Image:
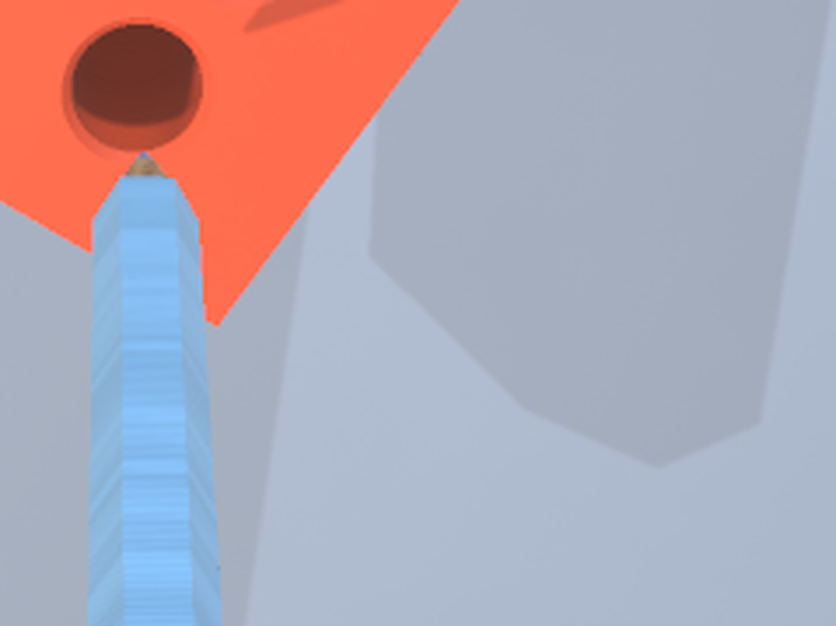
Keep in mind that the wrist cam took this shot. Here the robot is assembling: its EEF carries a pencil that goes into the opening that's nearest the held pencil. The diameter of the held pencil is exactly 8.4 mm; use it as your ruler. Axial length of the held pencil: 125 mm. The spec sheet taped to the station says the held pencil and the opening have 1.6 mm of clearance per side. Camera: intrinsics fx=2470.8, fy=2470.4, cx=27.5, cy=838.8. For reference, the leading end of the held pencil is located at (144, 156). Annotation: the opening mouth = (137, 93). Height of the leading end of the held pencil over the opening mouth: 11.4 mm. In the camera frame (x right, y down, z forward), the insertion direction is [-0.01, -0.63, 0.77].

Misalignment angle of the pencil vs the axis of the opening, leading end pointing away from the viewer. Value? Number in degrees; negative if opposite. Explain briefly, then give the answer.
If it were straight, the pencil would be seen about 24° from end-on
It's seen about 25° from end-on
Its tail end leans 25 - 24 = 1° away from the viewer, so its leading end points toward the viewer
Answer: -1
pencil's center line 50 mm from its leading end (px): (151, 475)
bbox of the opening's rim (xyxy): [71, 28, 203, 155]
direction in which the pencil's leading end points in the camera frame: [0.03, -0.64, 0.77]
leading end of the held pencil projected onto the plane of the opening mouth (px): (137, 101)
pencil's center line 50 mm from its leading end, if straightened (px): (181, 466)
